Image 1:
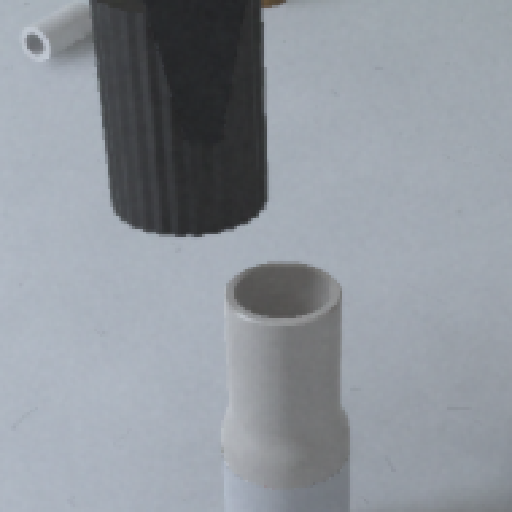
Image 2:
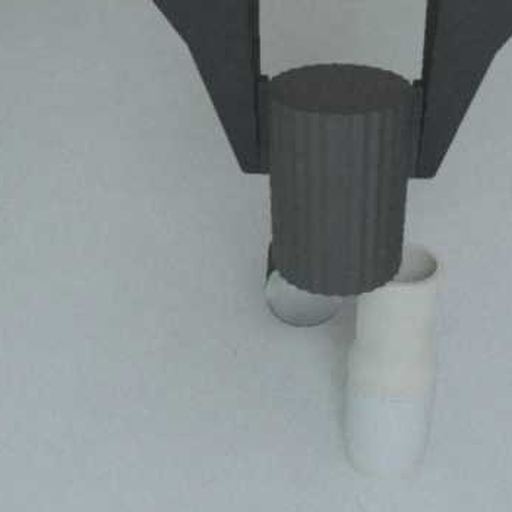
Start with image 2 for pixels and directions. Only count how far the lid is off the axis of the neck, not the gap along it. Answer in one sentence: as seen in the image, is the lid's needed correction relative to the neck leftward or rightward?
Its needed correction is rightward.
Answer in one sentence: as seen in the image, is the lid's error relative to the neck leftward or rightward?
Its error is leftward.
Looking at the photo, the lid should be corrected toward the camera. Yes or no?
No
